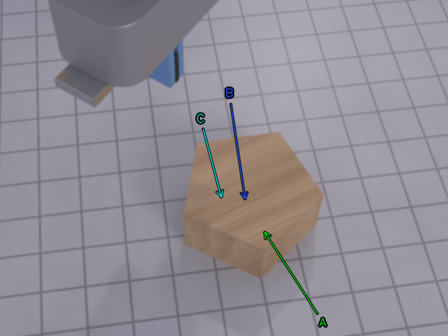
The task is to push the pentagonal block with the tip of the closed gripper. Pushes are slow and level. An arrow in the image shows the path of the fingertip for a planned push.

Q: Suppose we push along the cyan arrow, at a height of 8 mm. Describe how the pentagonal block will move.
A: It slides, and turns counterclockwise by about 30° (seen from above).
